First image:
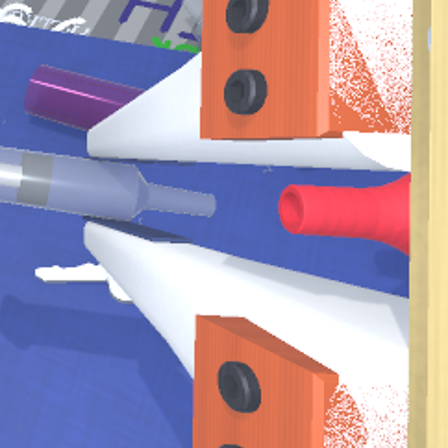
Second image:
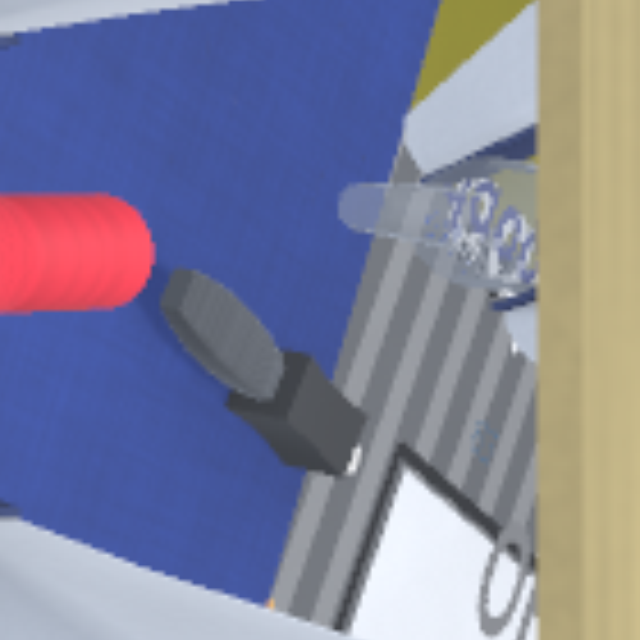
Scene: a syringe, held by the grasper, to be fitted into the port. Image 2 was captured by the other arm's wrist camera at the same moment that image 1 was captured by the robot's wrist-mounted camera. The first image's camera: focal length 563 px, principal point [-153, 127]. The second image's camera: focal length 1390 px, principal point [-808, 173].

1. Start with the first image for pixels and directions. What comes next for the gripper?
Tilt the syringe's rear end 6.0° toward the bottom of the picture, pivoting on its leading end. Shift the syringe 11.0 mm further from the camera. Then slide it straight in.
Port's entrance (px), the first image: [290, 209]
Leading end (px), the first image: [211, 205]
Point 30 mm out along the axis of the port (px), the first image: [144, 200]
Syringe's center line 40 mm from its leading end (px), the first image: [16, 176]
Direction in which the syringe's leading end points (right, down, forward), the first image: [0.96, 0.14, -0.24]
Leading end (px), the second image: [363, 206]
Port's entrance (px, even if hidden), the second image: [100, 250]
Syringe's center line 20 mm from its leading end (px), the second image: [511, 226]
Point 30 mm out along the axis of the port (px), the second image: [320, 245]
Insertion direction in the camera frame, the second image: [-0.95, 0.00, -0.31]
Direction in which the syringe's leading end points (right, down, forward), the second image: [-0.95, -0.10, -0.29]
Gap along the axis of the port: 20.0 mm
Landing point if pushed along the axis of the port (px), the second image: [207, 208]
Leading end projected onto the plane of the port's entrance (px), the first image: [320, 211]
